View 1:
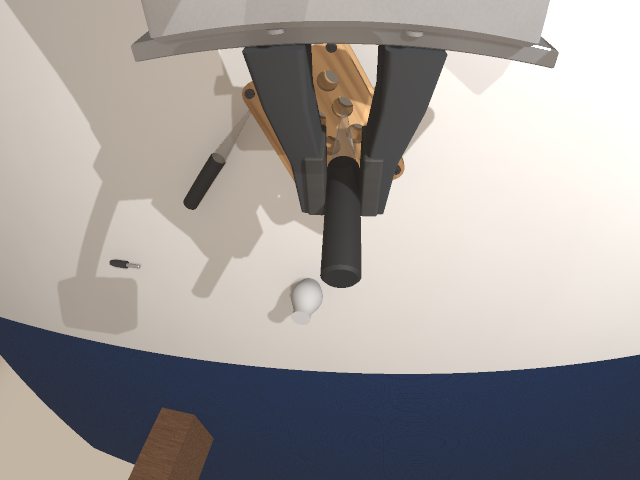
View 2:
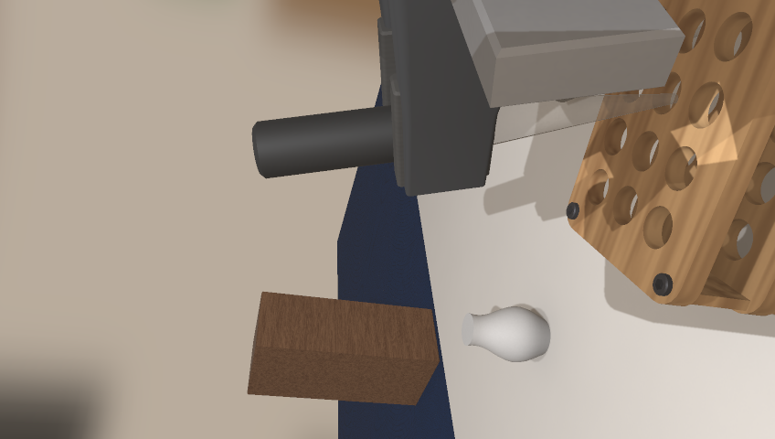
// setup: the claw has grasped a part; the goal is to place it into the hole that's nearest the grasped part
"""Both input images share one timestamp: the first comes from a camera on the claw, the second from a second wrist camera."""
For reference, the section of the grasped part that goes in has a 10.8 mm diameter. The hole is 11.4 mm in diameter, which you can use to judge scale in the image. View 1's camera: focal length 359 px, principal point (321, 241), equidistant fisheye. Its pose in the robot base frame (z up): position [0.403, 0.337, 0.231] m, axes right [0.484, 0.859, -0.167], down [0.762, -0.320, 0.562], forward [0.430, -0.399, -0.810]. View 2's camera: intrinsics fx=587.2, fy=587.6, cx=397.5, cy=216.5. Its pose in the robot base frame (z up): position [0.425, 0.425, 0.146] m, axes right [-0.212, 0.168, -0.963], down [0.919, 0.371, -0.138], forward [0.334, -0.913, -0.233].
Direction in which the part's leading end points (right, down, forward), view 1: [0.06, -0.79, 0.61]
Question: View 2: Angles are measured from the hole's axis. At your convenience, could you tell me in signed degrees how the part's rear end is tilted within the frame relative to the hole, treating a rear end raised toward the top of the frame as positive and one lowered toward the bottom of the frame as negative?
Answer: -18°
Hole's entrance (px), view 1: (342, 107)
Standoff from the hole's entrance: 10 mm
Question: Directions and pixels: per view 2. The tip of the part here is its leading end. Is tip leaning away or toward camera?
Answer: toward
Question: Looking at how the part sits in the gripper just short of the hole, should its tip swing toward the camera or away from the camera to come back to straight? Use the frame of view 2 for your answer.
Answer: Its tip should swing 4° away from the camera.
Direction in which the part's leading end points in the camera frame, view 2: [0.99, -0.13, 0.07]
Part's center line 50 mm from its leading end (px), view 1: (343, 175)
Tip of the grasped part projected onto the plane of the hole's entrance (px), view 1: (346, 105)
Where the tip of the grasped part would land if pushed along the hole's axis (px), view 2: (712, 106)
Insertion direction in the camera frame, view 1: [0.17, -0.56, 0.81]
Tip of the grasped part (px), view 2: (675, 98)
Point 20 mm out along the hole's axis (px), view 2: (633, 89)
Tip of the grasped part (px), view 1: (344, 109)
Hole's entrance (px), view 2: (705, 105)
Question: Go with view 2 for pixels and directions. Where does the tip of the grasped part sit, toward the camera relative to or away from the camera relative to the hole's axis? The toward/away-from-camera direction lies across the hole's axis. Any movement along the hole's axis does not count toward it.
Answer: Toward
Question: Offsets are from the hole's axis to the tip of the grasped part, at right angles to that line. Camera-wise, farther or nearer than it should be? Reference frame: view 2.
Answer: Nearer
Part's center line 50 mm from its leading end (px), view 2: (466, 124)
